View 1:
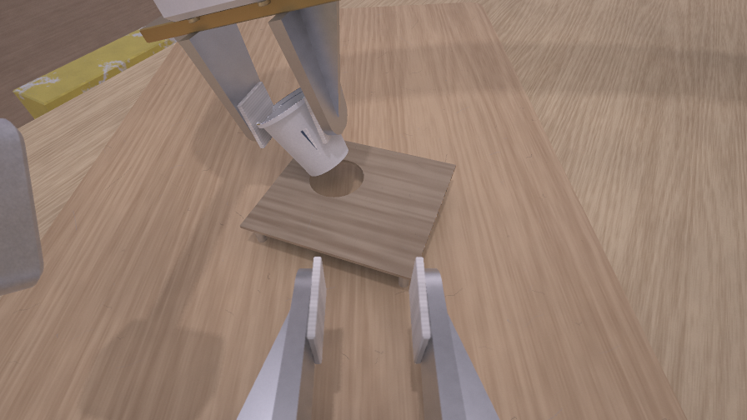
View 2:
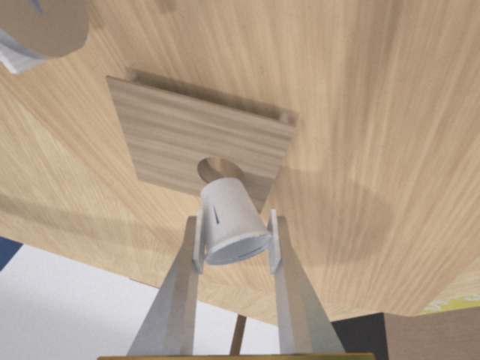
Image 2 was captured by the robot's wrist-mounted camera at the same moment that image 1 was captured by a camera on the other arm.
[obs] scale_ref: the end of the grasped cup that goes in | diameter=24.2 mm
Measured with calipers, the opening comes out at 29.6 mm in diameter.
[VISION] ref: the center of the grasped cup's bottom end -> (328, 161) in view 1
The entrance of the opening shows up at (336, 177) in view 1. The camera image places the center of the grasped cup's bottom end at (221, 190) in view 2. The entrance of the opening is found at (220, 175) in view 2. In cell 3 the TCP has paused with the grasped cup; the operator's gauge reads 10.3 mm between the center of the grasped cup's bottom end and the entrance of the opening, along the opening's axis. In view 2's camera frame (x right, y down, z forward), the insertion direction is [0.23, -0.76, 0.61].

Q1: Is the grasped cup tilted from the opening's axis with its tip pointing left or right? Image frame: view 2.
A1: left
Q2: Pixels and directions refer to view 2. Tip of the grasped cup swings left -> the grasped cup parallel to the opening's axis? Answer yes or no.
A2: no
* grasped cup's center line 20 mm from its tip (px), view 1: (306, 130)
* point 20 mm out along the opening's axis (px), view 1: (332, 148)
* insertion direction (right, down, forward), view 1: [0.04, 0.67, 0.74]
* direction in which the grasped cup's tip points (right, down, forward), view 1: [0.51, 0.73, 0.46]
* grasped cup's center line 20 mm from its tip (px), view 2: (231, 221)
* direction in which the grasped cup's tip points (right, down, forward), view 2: [-0.30, -0.80, 0.51]
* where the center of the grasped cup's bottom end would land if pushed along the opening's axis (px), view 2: (226, 176)
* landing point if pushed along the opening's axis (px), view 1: (331, 175)
